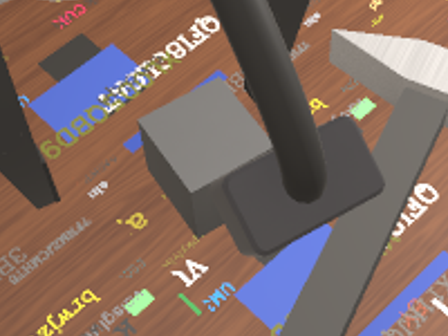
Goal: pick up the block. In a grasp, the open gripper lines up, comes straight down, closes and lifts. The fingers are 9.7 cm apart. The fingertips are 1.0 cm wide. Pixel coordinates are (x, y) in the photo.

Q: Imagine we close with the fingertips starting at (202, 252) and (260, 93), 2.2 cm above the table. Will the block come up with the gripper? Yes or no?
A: No
